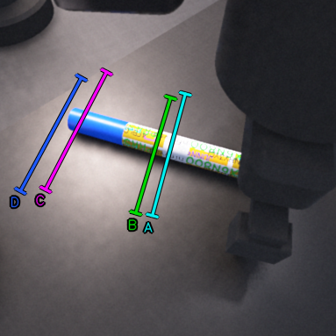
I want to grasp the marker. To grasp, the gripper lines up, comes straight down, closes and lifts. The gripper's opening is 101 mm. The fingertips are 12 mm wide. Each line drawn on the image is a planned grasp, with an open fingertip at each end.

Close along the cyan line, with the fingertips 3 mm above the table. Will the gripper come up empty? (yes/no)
no
